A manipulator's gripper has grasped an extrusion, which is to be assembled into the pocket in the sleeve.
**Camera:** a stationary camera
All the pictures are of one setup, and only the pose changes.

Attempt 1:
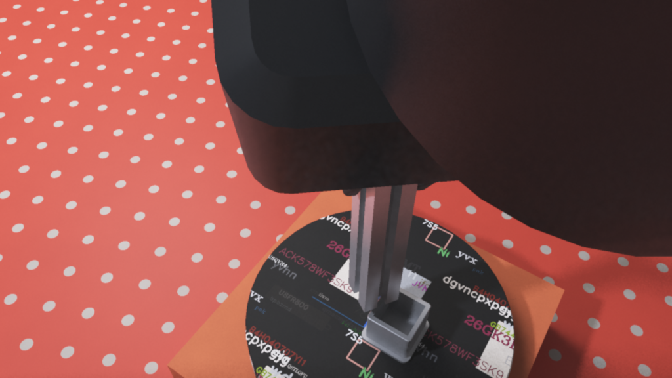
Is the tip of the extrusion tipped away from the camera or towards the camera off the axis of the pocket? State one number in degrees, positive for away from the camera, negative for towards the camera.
-2
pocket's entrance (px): [399, 310]
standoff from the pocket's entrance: 5 mm

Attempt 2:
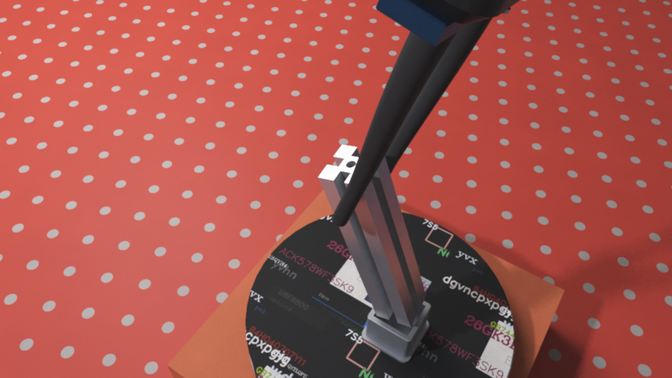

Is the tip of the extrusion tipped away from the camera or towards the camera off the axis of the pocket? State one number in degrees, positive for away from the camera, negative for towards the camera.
-1
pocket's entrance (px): [399, 310]
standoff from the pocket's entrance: 6 mm

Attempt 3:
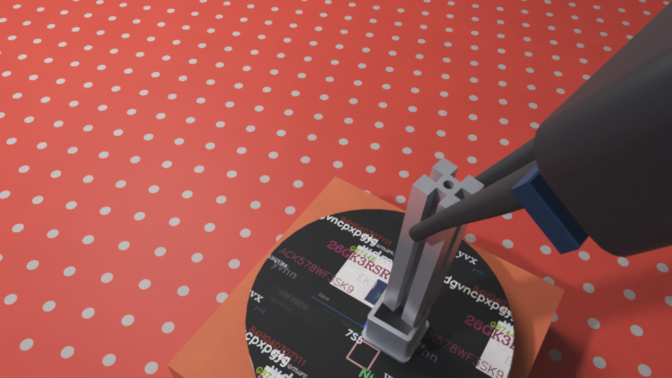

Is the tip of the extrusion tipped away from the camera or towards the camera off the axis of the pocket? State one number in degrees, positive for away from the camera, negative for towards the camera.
3
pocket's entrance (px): [399, 310]
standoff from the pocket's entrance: 3 mm

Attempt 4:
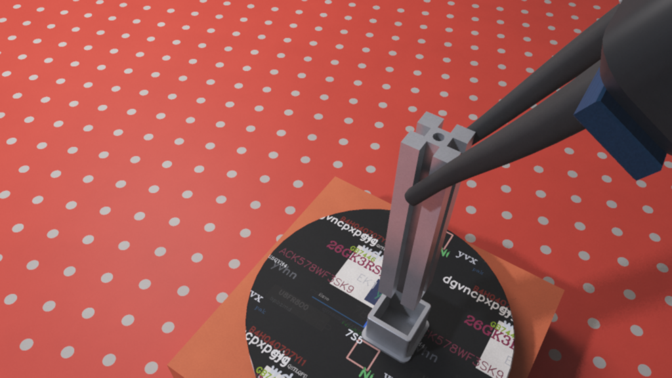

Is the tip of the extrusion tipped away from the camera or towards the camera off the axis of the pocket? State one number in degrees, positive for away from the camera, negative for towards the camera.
0
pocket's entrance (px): [399, 310]
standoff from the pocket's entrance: 25 mm

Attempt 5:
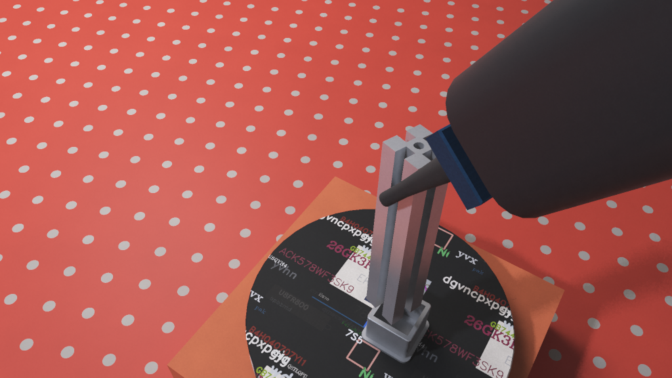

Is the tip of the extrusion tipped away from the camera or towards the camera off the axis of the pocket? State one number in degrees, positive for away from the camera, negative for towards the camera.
-6
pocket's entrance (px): [399, 310]
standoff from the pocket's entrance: 13 mm

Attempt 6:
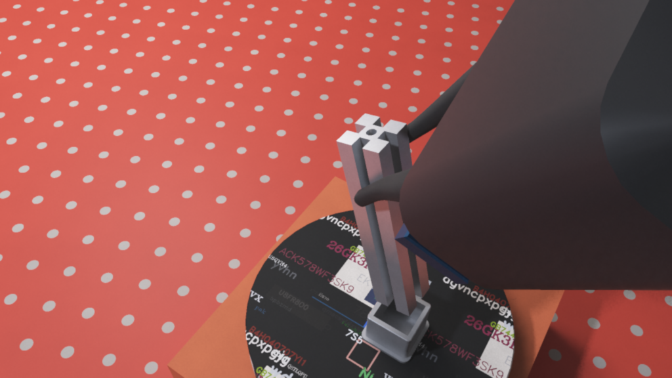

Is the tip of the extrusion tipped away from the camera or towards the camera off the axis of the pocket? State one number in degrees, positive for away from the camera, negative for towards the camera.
-5
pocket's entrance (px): [399, 310]
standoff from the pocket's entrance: 17 mm

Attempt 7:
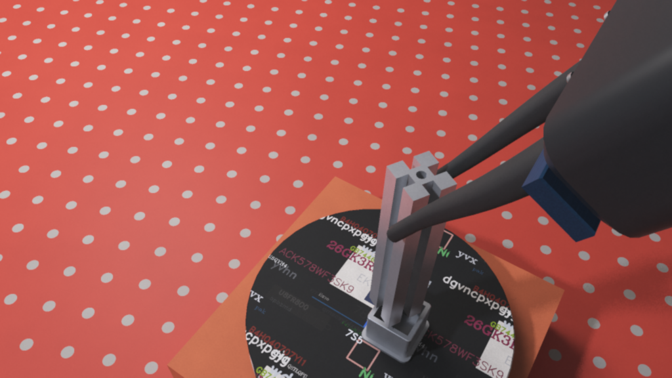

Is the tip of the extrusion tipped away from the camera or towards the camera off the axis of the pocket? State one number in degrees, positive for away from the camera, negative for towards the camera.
0
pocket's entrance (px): [399, 310]
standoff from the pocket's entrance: 3 mm

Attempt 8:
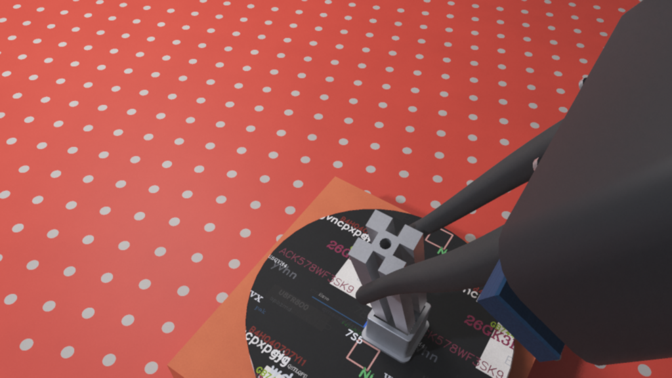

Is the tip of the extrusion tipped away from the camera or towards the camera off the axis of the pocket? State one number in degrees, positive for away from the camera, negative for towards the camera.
18
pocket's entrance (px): [399, 310]
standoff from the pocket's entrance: 3 mm
